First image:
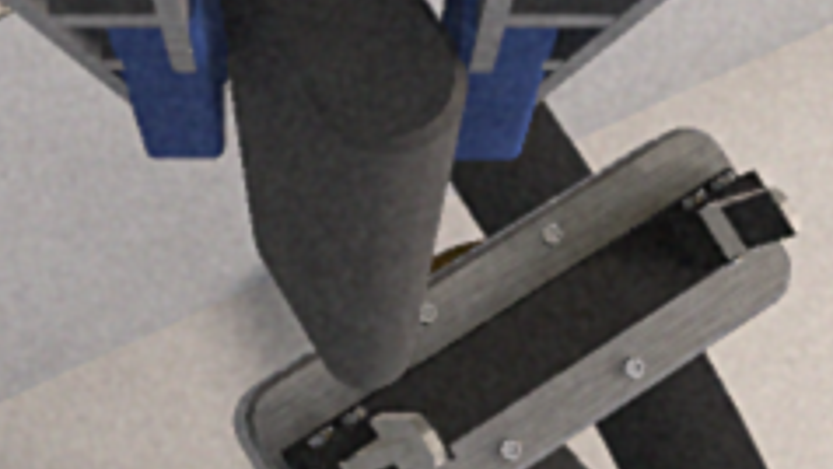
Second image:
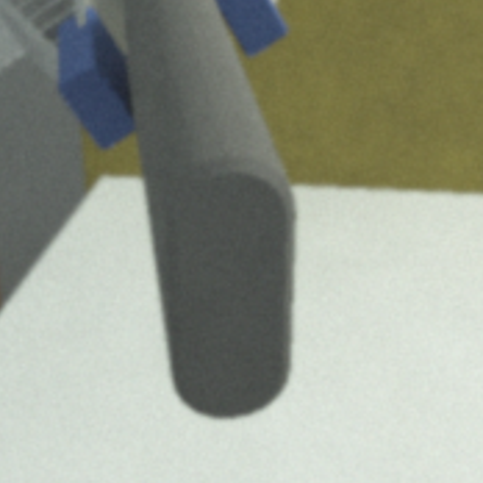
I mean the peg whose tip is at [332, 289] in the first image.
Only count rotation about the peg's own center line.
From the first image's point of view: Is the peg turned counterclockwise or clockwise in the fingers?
counterclockwise
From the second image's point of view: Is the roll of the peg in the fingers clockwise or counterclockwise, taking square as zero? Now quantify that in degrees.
30.5° clockwise
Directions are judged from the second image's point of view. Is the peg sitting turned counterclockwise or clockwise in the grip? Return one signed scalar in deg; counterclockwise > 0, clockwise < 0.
-30.5
